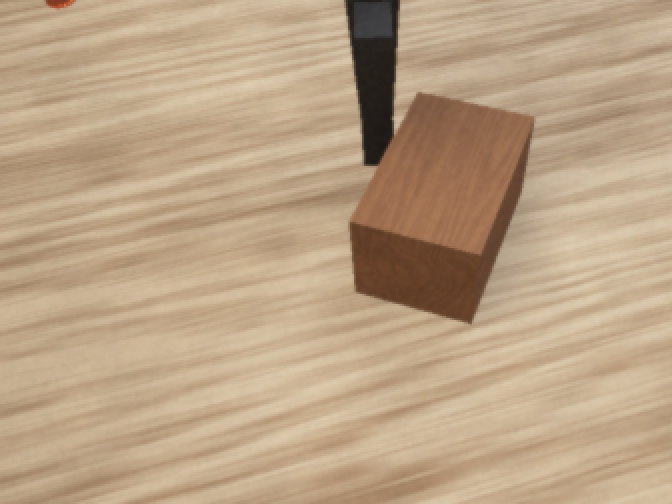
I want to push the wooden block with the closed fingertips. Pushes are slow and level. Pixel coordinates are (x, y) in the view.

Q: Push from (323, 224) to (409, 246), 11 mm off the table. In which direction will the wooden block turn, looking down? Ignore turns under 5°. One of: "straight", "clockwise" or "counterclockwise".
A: counterclockwise
